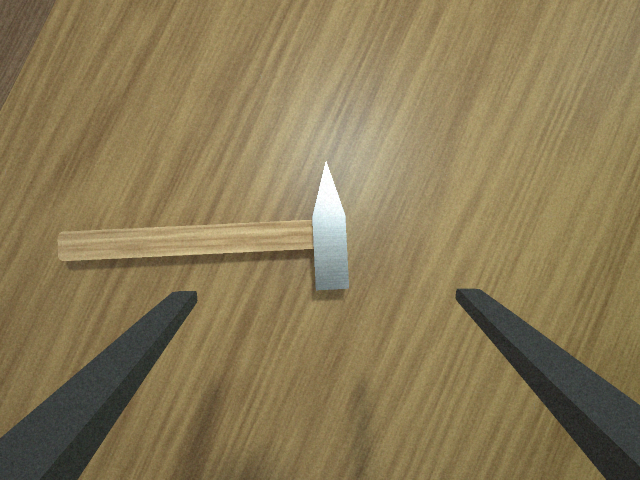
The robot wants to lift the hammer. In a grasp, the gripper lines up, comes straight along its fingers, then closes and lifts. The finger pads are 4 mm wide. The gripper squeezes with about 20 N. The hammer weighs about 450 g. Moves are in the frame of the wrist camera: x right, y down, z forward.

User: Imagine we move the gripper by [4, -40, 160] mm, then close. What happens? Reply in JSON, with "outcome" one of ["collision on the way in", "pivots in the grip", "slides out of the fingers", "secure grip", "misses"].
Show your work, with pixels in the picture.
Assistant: Open fingertips: [277, 213] and [379, 213]
Their height above the table: 7 mm
Way in: clear.
The fingers overlap it by 21 mm from their tips.
Width at the pads: 25 mm
Once gripped, the pads press on it head-on.
Weight: about 450 g
Center of mass: [313, 238]
The pads can hold that.
Answer: {"outcome": "secure grip"}

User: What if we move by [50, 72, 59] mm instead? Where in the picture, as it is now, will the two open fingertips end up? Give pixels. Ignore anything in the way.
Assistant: [340, 416] and [504, 414]

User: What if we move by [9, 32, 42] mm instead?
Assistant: [252, 349] and [436, 347]

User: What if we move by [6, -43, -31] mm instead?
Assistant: [170, 131] and [535, 131]

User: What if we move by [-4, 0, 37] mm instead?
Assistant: [221, 280] and [412, 278]
